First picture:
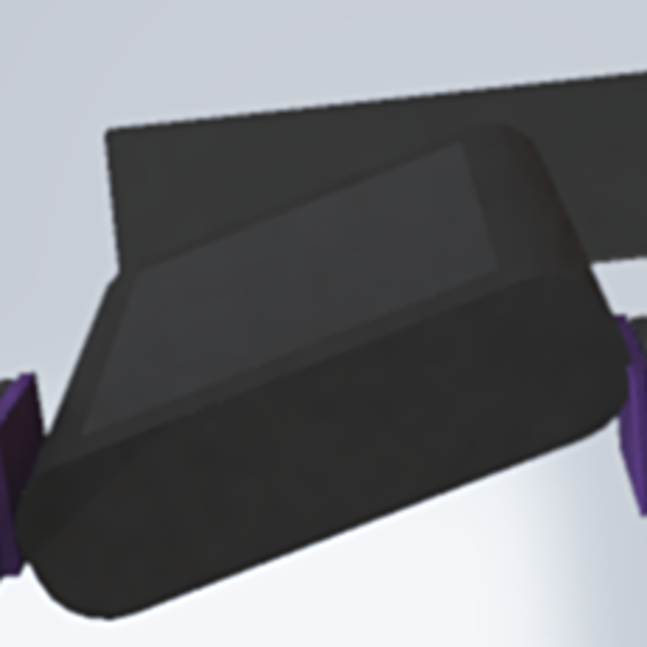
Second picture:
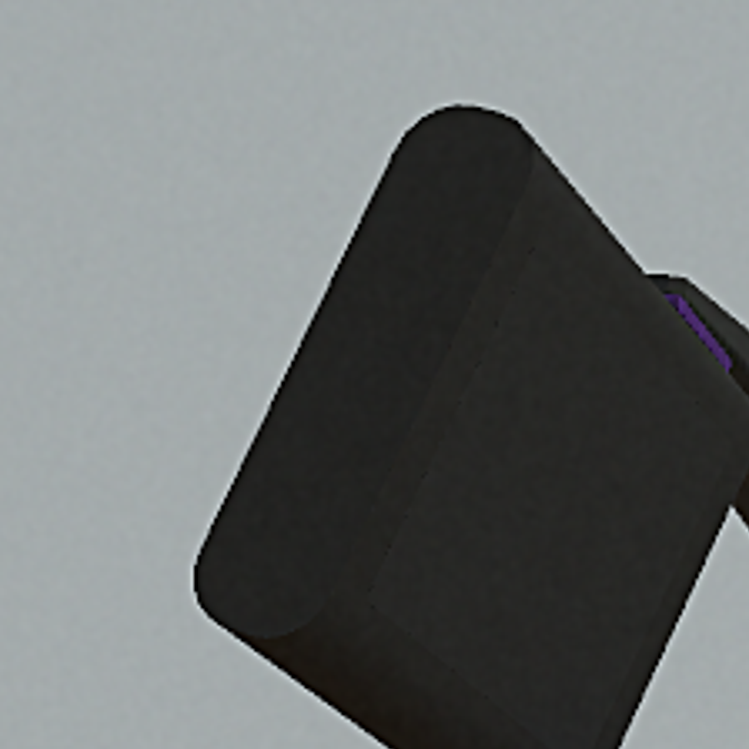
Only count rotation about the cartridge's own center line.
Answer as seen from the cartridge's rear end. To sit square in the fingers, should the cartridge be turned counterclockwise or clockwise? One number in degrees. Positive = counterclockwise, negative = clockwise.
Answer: -16
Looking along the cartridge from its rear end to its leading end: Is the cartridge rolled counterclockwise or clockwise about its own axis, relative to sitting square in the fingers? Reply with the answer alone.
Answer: Counterclockwise
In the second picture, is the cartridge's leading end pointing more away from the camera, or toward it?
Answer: Toward
